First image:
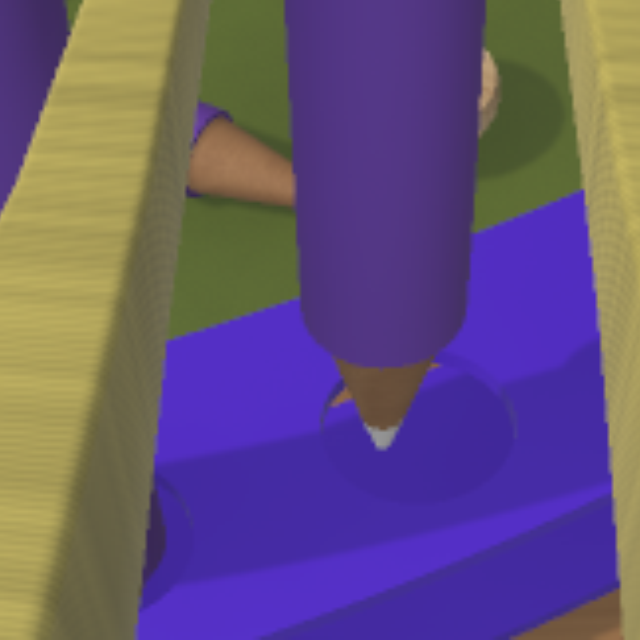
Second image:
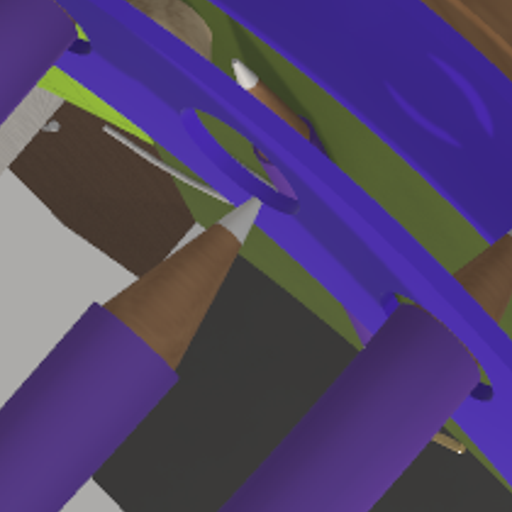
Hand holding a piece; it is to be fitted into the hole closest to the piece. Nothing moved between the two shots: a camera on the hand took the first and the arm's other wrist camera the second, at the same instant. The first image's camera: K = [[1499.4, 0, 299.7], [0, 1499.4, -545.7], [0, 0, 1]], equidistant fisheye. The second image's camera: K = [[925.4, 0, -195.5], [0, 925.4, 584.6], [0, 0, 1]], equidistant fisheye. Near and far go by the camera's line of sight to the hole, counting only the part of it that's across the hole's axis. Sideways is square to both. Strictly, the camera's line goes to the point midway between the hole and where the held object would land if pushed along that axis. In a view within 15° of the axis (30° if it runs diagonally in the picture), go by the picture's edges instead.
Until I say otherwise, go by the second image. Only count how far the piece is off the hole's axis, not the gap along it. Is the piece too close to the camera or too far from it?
Too close
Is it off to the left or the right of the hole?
right
